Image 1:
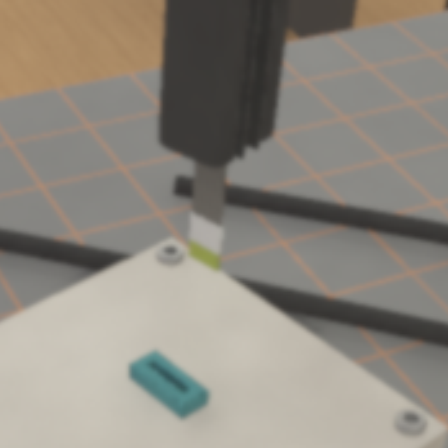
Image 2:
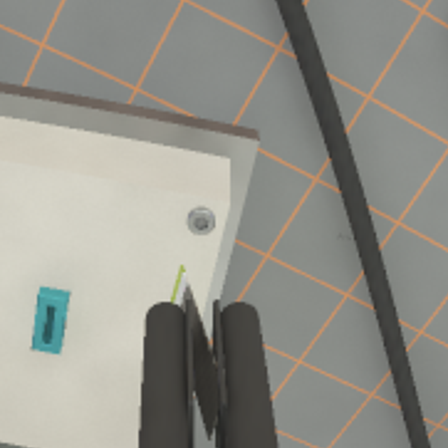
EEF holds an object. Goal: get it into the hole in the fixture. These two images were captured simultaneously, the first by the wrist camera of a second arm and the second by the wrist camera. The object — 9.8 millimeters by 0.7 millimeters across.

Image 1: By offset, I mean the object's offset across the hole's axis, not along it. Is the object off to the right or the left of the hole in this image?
The right
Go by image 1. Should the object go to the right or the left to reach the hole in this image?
The left
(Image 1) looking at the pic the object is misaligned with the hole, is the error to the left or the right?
to the right
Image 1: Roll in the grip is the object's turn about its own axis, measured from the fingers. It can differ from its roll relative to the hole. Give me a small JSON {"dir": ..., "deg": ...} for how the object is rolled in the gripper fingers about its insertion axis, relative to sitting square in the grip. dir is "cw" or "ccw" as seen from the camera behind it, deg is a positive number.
{"dir": "cw", "deg": 15}
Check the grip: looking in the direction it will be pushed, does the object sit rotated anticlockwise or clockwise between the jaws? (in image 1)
It sits rotated clockwise between the jaws.
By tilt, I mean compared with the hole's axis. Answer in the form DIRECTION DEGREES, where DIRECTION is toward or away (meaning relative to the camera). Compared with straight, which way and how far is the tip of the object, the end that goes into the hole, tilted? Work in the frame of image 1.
toward 12
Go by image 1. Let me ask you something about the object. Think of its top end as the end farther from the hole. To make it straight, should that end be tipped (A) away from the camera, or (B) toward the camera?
B
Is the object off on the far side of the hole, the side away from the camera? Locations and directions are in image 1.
Yes
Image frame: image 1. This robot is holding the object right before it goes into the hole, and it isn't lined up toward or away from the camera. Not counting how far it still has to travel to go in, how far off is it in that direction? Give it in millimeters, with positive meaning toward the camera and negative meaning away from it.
-33.6 mm
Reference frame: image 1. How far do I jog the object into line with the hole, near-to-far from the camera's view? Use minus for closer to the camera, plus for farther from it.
-33.6 mm
